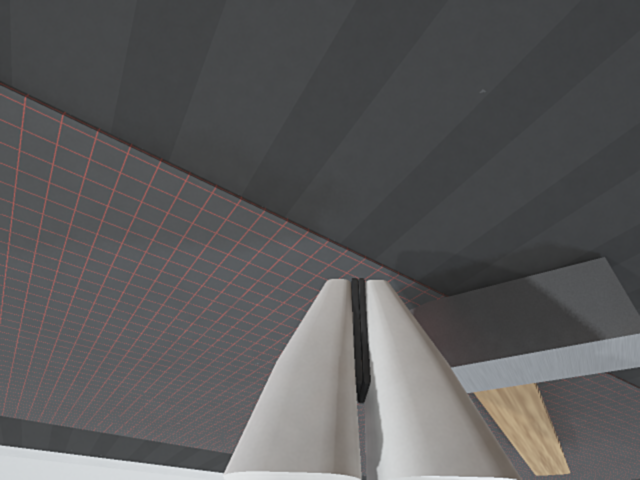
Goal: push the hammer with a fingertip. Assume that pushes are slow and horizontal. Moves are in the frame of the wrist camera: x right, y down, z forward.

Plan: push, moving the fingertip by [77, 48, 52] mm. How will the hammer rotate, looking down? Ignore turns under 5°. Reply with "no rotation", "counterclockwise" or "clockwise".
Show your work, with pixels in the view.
The push goes from [355, 292] to [522, 385].
In the view, it goes mostly right.
The center of mass is at [497, 354]. Projected to the push's height, it's at [504, 377].
The push's line passes through the center of mass.
Pushing right, through the center of mass, slides it with almost no turn.
Answer: no rotation
